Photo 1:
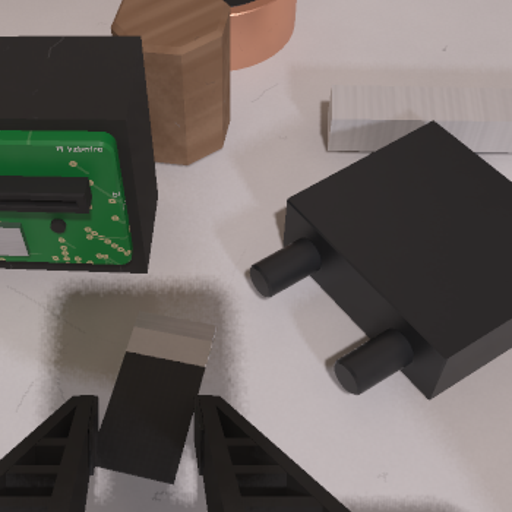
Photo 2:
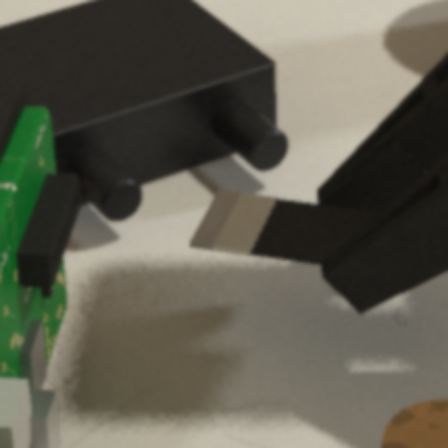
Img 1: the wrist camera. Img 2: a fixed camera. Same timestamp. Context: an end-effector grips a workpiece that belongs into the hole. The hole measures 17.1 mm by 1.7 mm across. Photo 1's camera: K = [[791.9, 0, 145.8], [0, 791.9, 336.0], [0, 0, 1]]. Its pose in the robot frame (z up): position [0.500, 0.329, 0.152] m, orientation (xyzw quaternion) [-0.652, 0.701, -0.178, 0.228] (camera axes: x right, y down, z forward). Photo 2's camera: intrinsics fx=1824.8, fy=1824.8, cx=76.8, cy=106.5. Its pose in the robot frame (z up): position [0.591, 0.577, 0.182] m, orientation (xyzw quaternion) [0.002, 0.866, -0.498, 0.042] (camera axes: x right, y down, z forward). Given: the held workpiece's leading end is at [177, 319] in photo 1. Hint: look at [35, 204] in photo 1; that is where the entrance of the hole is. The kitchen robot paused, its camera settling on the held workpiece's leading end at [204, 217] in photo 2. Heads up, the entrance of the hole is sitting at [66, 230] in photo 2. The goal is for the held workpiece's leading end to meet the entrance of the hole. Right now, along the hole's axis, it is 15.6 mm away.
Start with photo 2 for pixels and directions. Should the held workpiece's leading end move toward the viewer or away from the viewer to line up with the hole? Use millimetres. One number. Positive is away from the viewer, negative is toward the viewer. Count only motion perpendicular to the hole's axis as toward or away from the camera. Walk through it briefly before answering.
Photo 2: tip at [204, 217], hole at [66, 230]
Photo 1: tip at [177, 319], hole at [35, 204]
Let g be the gap along the axis, d the offset away from photo 2's camera, and s the offset downward in photo 2
s ≈ -2.9 mm
In photo 2 it looks 22.2 mm out along the axis: 0.98 g + 0.21 d = 22.2
In photo 1 it looks 33.5 mm across the axis (right is positive): 0.97 d - 0.23 s = 33.5
Solving: g = 15.4 mm, d = 33.8 mm
So: -33.8
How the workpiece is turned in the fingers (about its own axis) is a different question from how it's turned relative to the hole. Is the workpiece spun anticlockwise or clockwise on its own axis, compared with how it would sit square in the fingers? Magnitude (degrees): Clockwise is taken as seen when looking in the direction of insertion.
4° anticlockwise
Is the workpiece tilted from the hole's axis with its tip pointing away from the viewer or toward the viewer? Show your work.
If it were straight, the workpiece would be seen about 82° from end-on
It's seen about 75° from end-on
Its tail end leans 82 - 75 = 7° toward the viewer, so its tip points away from the viewer
So: Away
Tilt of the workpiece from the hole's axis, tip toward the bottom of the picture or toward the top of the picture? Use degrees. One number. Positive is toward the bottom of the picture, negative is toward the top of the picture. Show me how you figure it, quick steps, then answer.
Tip at [204, 217]
20 mm back along its center line: [325, 234]
If it were straight, that would be at [328, 223]
The difference has a component of 11.2 px toward the bottom of the picture
At about 6.29 px/mm, that's 11.2 / 6.29 = 1.8 mm
Its tail end leans asin(1.8 / 20) = 5° that way, so its tip points toward the top of the picture
So: -5
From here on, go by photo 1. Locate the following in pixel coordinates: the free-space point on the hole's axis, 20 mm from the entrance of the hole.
[16, 282]
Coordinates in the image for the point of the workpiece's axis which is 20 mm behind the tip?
[152, 403]
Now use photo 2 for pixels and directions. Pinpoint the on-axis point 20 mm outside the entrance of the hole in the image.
[202, 236]
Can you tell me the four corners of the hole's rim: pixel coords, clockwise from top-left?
[77, 193], [78, 202], [55, 268], [54, 258]
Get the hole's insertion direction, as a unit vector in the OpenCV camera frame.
[-0.98, -0.03, 0.20]
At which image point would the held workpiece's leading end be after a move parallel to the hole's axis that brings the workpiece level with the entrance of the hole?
[110, 213]
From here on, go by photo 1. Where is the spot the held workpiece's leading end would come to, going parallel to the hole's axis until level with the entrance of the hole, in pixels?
[184, 260]
